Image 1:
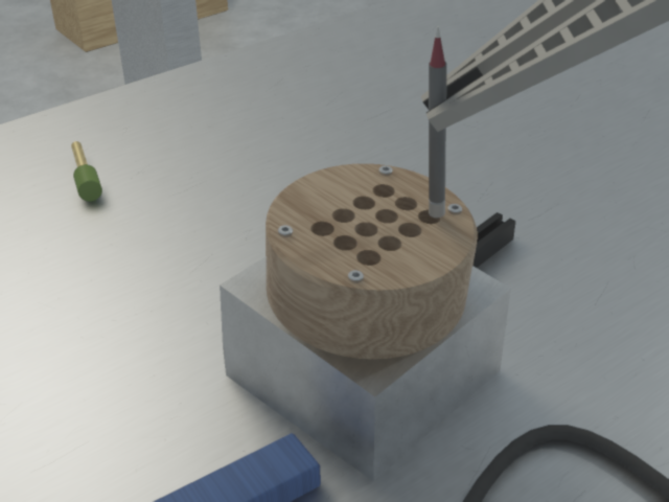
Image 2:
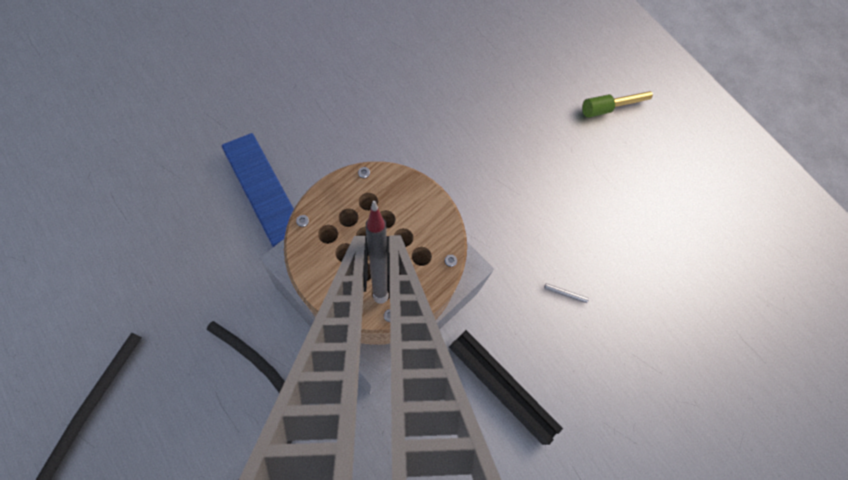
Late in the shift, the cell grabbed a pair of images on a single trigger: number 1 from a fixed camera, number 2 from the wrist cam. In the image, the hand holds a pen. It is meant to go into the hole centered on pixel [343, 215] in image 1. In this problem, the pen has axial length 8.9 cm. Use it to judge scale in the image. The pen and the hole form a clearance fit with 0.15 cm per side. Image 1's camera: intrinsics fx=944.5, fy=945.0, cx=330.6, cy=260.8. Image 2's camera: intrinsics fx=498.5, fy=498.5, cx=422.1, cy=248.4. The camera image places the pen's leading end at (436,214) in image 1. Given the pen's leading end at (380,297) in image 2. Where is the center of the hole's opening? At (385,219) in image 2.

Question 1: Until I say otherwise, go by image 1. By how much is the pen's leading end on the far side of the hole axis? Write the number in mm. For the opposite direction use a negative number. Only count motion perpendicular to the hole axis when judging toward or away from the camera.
5

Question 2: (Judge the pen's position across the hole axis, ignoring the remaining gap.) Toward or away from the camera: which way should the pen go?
Toward the camera

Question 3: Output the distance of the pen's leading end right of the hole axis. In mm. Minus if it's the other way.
40

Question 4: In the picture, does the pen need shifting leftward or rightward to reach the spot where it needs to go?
It needs shifting leftward.

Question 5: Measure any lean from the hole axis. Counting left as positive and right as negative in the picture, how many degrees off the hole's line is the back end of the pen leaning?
6°

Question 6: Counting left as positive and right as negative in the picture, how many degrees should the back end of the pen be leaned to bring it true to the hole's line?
-6°

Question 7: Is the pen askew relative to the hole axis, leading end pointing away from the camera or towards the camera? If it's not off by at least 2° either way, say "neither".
neither

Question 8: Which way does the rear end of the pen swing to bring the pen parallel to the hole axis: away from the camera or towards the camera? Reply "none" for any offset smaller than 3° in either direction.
none

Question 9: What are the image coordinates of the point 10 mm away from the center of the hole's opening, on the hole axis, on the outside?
(344,197)

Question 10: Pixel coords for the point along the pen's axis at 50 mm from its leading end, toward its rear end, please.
(437,116)

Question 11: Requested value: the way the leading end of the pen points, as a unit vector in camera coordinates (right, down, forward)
[0.07, 0.75, 0.65]

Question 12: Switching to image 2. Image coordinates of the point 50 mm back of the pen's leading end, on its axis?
(377,253)

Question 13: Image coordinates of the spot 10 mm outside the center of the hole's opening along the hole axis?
(385,211)

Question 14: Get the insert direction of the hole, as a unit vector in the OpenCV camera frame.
[-0.06, 0.32, 0.94]

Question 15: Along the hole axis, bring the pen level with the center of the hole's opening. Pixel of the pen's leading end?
(380,297)

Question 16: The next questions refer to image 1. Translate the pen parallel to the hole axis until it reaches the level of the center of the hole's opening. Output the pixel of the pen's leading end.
(436,217)
